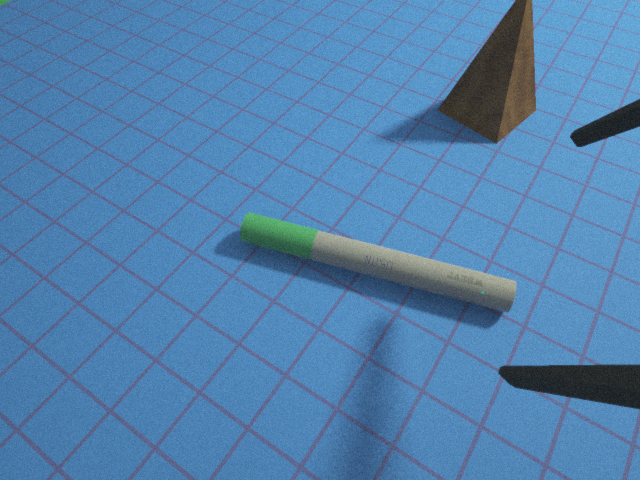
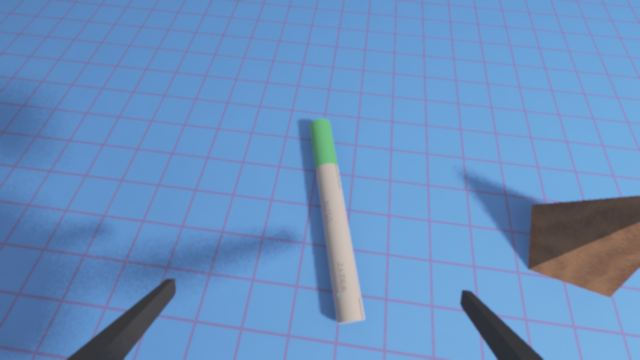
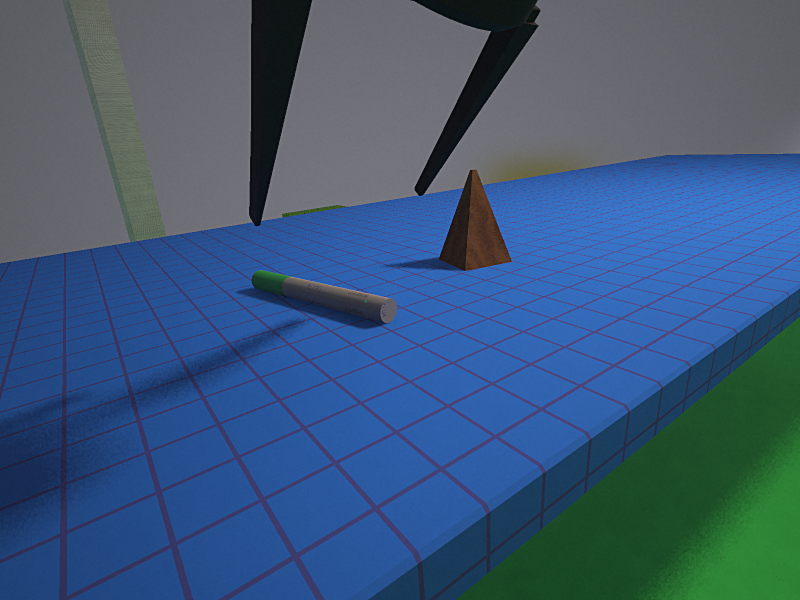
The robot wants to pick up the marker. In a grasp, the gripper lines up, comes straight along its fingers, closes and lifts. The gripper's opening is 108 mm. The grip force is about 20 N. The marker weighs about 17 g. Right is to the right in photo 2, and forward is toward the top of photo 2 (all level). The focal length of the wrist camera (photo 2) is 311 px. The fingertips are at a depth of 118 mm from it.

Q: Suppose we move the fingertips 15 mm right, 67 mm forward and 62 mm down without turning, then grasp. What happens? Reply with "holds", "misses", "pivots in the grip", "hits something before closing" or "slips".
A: slips
